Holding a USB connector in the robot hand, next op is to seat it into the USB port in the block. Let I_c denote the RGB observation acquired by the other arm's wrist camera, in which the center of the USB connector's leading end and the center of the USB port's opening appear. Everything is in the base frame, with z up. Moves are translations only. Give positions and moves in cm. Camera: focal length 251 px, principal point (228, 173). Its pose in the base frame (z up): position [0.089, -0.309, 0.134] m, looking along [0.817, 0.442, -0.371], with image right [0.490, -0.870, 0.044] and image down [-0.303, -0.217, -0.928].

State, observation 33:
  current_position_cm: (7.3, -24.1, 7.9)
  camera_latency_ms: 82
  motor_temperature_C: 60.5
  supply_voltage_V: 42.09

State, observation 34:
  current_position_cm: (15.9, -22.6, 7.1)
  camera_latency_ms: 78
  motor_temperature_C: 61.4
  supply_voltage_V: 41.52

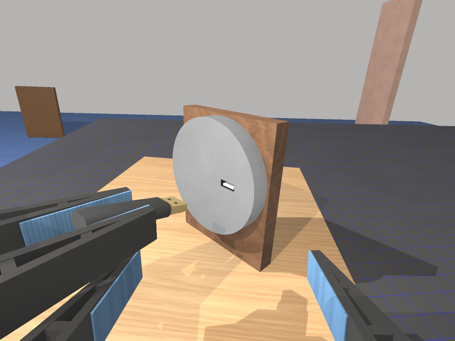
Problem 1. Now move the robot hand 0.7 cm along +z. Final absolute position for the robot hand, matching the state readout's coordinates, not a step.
(15.9, -22.6, 7.8)
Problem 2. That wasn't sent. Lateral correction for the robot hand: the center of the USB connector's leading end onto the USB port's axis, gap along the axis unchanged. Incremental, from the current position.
(0.0, 0.0, 0.0)
